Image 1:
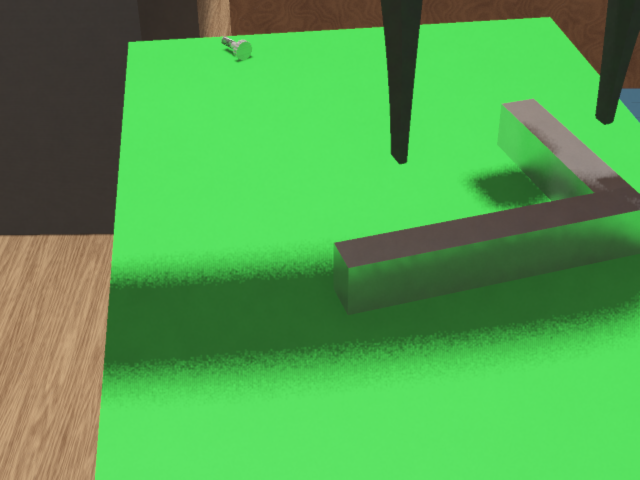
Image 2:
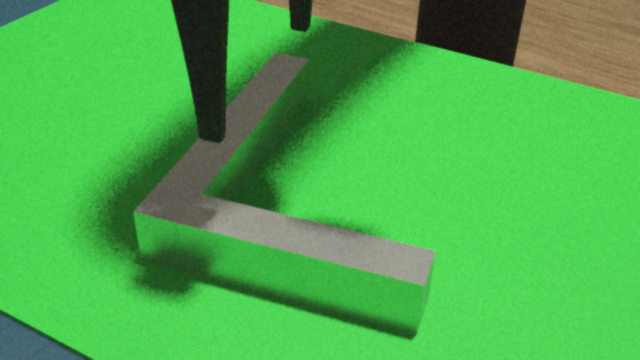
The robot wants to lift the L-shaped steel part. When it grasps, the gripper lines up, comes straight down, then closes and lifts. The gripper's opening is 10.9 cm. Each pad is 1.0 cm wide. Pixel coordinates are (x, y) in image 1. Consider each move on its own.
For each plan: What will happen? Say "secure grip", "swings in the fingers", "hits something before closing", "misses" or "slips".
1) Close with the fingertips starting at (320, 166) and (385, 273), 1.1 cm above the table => hits something before closing
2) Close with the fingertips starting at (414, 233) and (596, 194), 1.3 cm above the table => hits something before closing
